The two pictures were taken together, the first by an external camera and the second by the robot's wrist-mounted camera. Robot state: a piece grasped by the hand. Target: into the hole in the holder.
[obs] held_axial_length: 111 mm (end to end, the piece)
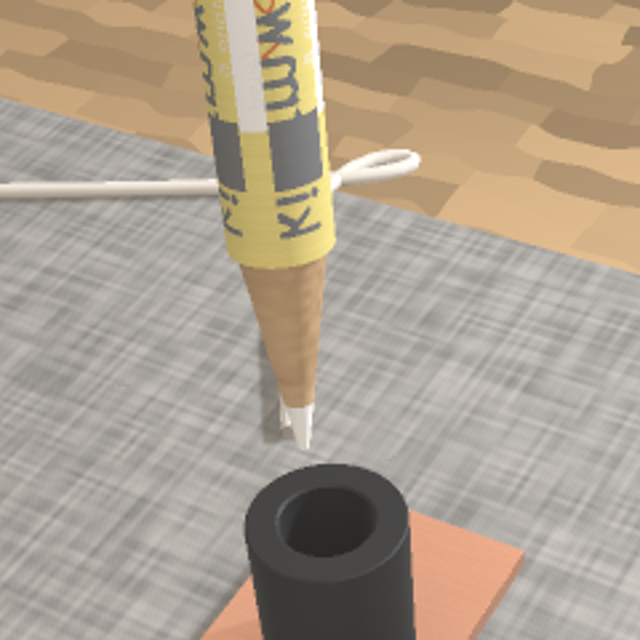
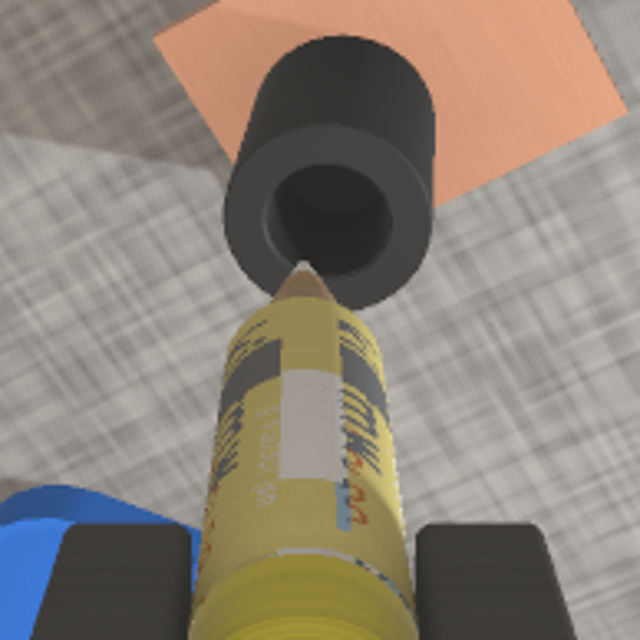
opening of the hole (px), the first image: (326, 519)
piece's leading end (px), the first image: (304, 447)
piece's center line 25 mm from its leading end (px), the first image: (290, 325)
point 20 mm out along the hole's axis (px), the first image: (317, 443)
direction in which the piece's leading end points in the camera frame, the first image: [0.08, 0.77, 0.63]
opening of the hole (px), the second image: (326, 222)
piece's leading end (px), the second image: (303, 267)
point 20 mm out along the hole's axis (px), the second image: (316, 283)
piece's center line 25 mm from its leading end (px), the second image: (303, 327)
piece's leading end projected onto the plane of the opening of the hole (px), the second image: (314, 211)
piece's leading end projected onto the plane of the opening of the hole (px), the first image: (312, 518)
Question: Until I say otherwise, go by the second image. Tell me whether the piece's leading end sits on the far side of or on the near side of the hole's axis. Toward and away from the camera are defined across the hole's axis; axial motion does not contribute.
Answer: near side
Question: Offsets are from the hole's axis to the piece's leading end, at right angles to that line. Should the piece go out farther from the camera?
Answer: Yes
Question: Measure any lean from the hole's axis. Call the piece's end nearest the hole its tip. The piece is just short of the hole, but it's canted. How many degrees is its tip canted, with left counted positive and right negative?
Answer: +3°
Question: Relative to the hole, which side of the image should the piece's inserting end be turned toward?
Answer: Right
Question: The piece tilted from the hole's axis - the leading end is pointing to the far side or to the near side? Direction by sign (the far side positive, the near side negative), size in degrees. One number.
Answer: 11
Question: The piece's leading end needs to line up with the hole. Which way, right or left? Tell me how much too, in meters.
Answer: right, 0.002 m
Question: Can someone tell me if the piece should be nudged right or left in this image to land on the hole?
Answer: It should be nudged right.
